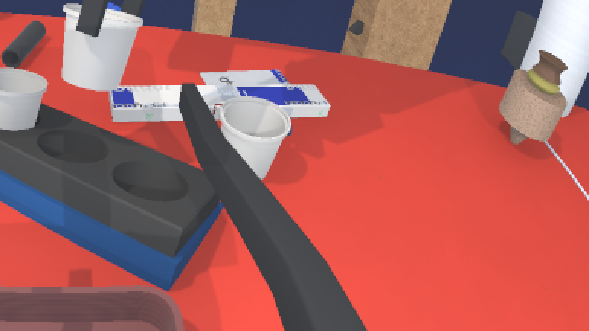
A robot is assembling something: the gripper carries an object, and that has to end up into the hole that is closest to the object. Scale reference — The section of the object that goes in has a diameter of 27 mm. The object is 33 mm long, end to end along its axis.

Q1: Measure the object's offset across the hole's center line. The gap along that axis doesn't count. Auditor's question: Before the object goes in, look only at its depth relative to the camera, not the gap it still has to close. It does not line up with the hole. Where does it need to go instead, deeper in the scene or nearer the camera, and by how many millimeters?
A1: Nearer the camera, 10.4 mm
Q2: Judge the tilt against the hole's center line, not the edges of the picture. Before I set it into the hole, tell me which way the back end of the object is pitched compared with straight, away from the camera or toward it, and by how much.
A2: Away from the camera by 3°
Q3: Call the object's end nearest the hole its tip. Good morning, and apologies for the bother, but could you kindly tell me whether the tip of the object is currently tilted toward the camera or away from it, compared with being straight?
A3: Toward
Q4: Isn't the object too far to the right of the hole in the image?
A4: Yes
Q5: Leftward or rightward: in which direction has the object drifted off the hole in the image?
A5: Rightward
